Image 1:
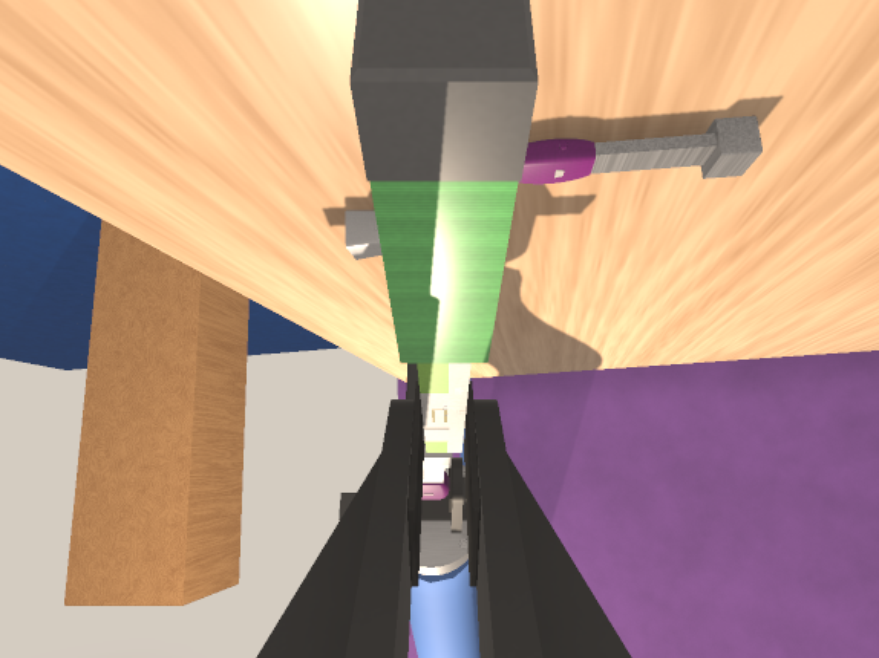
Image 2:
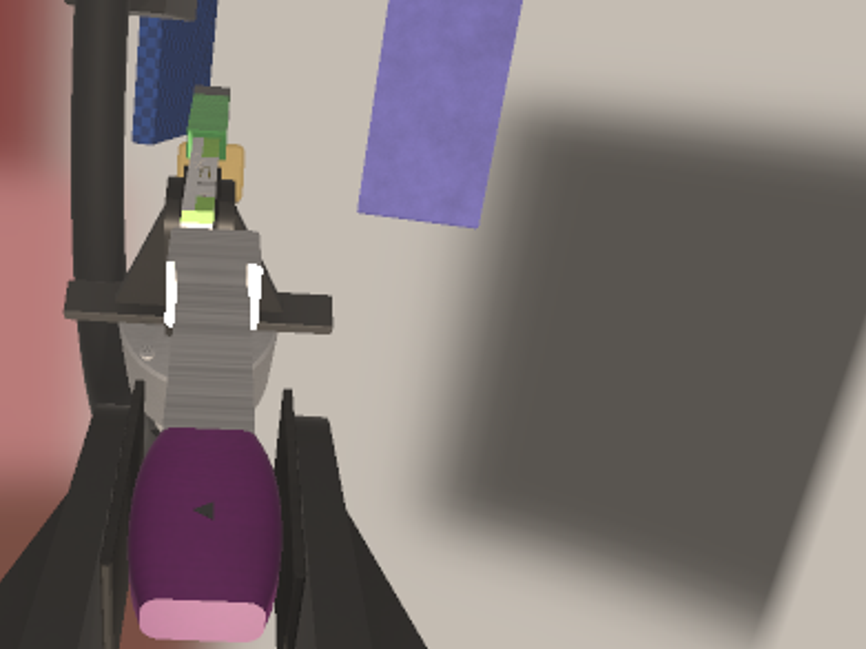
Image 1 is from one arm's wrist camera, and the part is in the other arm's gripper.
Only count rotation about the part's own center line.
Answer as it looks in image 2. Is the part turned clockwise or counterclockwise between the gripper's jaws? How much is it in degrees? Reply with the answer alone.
0°

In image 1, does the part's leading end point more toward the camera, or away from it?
toward
